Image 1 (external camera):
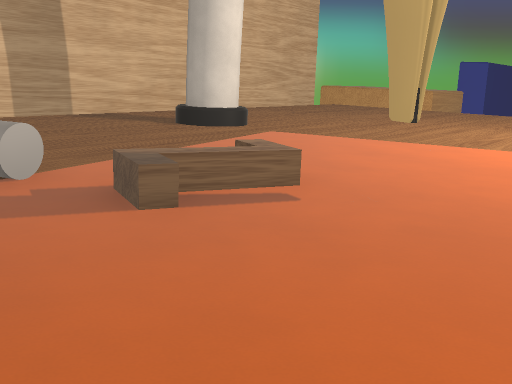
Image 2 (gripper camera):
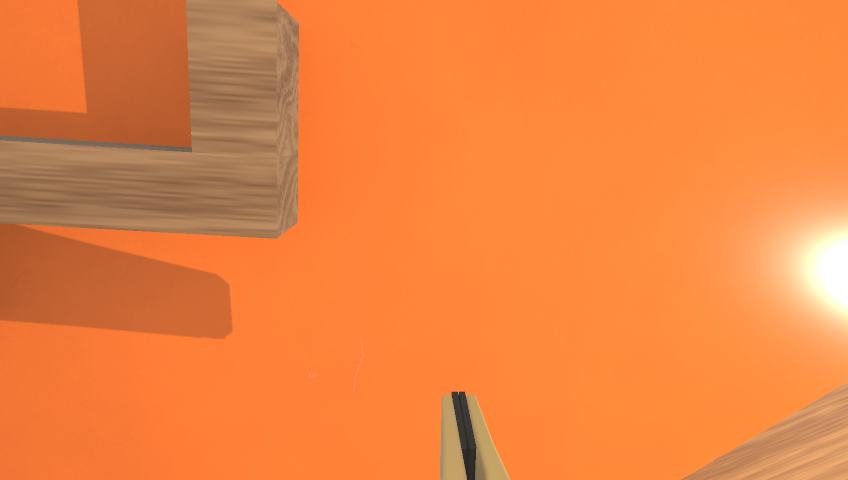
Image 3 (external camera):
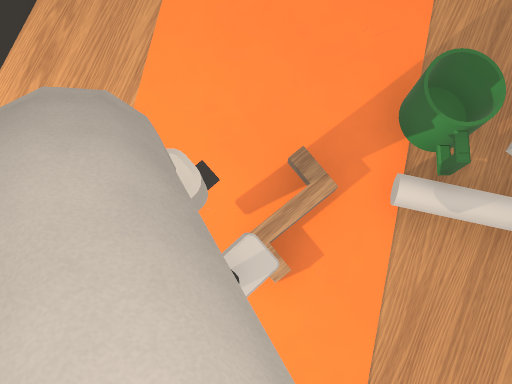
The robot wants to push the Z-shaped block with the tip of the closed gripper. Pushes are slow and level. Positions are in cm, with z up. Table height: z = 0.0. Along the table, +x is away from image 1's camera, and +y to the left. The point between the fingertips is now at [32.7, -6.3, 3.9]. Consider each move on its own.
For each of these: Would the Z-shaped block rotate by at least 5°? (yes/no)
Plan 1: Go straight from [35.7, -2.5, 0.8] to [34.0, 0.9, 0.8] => no
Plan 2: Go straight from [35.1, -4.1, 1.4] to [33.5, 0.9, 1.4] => no
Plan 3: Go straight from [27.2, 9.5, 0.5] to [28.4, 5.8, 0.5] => yes
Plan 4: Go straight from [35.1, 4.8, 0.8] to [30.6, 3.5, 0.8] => no
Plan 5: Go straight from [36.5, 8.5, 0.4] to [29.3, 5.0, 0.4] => yes
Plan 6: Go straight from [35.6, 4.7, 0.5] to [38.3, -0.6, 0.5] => yes
